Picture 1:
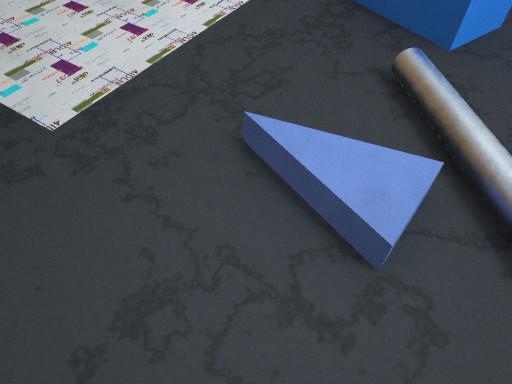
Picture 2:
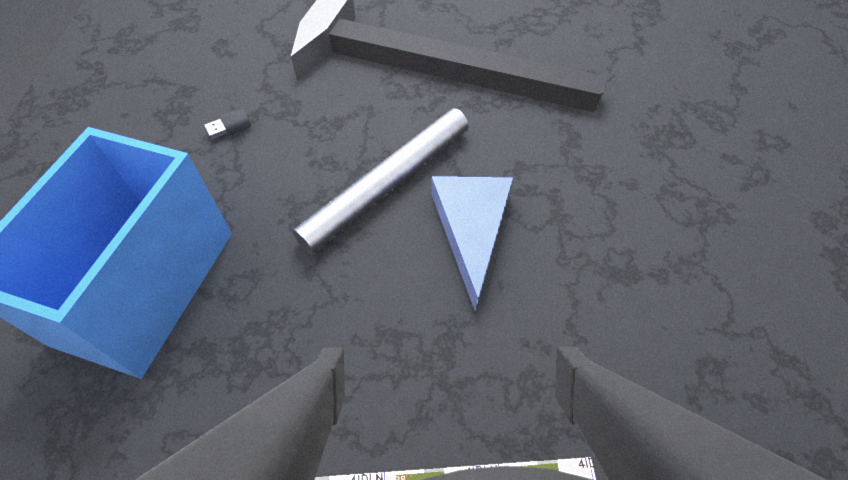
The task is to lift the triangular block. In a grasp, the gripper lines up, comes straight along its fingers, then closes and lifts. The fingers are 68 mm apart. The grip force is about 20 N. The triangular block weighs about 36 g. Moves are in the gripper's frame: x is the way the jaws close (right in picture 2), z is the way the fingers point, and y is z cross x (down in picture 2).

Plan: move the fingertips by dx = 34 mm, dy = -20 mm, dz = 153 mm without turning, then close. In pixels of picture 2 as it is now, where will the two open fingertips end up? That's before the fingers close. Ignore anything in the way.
(434, 246) and (545, 246)

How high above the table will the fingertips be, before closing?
8 mm

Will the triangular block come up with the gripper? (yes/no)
yes

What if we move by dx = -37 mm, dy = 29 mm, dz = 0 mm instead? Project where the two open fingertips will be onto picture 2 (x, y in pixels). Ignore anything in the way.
(232, 460) and (439, 458)

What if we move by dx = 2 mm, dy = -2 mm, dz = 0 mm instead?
(349, 369) and (560, 368)

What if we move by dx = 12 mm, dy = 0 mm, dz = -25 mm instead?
(376, 408) and (623, 406)

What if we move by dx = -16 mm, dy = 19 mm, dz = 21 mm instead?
(309, 402) and (495, 401)

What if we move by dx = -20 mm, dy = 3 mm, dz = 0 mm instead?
(283, 383) and (493, 381)

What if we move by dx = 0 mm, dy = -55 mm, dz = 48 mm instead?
(358, 195) and (528, 195)

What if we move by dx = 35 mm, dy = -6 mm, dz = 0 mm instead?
(452, 354) and (663, 353)

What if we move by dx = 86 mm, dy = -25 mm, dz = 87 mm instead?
(548, 254) and (688, 253)
